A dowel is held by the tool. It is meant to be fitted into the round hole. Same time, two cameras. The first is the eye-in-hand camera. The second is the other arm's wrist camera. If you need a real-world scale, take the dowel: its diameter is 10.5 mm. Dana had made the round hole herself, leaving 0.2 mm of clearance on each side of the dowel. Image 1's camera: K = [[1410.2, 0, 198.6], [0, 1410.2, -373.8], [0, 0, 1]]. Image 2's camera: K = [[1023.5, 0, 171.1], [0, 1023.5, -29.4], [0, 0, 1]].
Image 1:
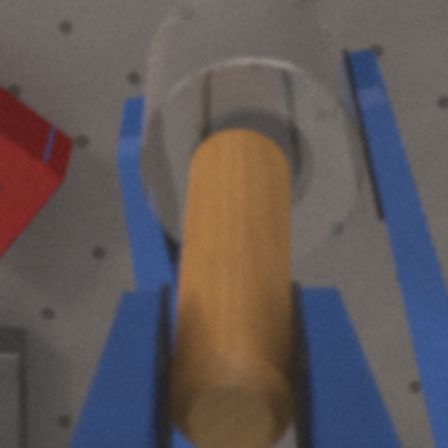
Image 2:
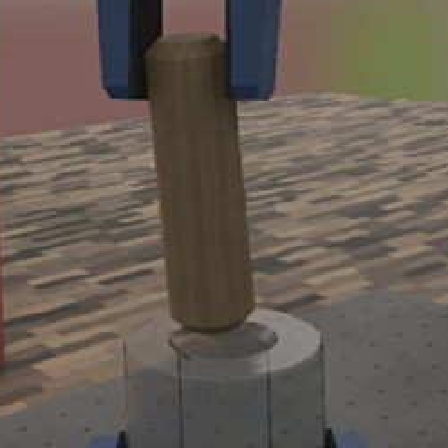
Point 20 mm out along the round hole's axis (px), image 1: (258, 276)
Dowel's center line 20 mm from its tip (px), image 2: (198, 162)
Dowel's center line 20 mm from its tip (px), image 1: (235, 293)
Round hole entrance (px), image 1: (251, 166)
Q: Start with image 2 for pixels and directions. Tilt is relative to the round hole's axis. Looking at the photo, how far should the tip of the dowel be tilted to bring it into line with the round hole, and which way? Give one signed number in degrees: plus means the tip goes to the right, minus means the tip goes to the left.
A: -3.5°
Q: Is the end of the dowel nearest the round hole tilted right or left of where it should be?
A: right
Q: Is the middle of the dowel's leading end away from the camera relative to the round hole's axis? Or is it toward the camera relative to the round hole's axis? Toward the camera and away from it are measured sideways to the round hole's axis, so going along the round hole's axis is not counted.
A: Away
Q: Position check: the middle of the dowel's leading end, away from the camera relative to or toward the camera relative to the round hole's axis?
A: Away
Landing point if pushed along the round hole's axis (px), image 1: (239, 157)
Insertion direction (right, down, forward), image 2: [0.03, 1.00, 0.00]
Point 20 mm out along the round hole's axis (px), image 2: (217, 172)
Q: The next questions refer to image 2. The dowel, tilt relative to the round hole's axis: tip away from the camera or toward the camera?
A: Away
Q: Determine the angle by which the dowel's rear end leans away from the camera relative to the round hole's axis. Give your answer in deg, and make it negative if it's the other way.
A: -4.6
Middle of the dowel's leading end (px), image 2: (213, 322)
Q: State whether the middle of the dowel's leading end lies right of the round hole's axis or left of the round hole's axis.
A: Left
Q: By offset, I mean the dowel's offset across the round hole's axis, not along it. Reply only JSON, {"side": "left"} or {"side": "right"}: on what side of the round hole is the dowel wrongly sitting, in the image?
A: {"side": "left"}
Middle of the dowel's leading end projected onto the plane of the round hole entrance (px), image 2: (213, 334)
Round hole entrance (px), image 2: (222, 337)
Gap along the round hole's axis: 1.4 mm
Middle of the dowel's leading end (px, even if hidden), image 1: (239, 164)
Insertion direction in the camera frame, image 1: [0.01, -0.13, 0.99]
